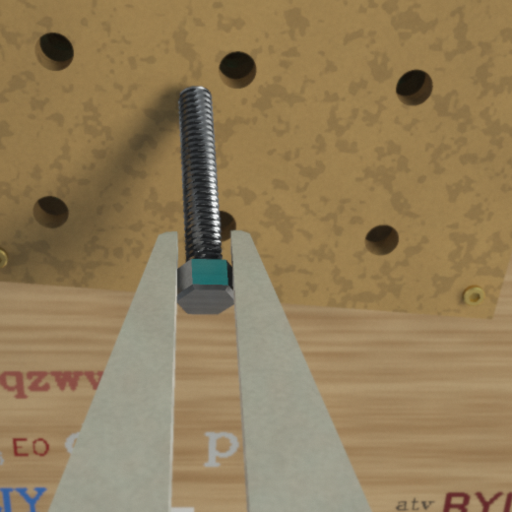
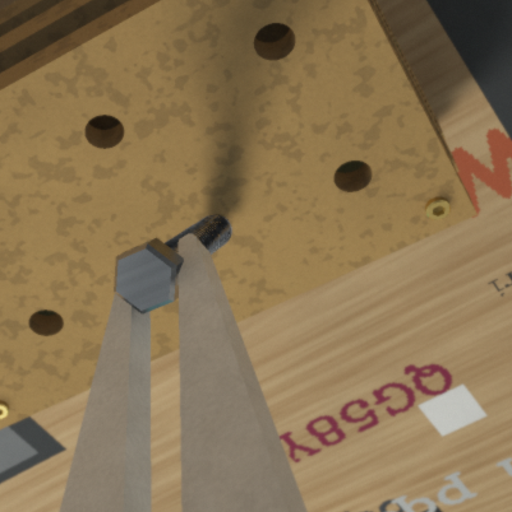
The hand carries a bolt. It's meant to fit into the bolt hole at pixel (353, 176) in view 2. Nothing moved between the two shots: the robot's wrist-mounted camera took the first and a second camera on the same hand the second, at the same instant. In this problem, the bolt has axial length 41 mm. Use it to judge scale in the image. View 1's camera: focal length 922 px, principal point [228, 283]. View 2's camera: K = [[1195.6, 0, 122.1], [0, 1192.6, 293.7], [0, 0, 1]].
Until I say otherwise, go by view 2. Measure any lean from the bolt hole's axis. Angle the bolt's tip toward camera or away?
toward

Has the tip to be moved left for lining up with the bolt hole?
no

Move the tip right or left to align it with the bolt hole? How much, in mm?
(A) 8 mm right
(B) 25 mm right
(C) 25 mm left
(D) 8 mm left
B

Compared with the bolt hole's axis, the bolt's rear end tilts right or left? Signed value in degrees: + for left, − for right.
13.6

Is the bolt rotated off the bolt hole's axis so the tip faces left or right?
right

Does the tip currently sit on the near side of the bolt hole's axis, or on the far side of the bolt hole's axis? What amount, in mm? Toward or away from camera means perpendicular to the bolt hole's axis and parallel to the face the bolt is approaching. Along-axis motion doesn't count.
3 mm to the far side
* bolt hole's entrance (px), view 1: [54, 51]
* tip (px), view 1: [195, 95]
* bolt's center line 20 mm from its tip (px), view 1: [200, 190]
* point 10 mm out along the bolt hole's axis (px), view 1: [46, 67]
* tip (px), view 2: [216, 229]
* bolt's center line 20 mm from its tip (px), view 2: [184, 251]
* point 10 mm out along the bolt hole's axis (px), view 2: [362, 209]
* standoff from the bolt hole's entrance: 3 mm
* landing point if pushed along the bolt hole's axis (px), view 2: [215, 219]
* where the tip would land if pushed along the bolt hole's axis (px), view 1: [194, 90]
